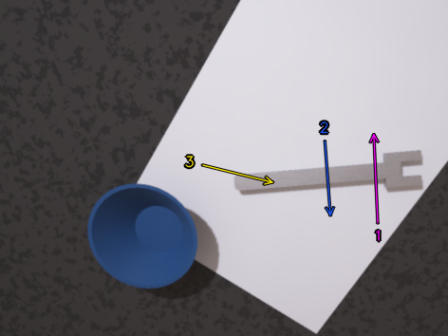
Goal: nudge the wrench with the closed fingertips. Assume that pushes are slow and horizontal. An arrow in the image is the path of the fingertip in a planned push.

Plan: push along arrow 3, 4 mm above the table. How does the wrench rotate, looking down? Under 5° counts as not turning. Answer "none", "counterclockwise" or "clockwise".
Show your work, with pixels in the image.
The push goes from (202, 165) to (272, 182).
In the image, it goes mostly right.
The center of mass is at (335, 174).
The push's line passes below the center of mass.
Pushing right, below the center of mass, turns it counterclockwise.
Answer: counterclockwise
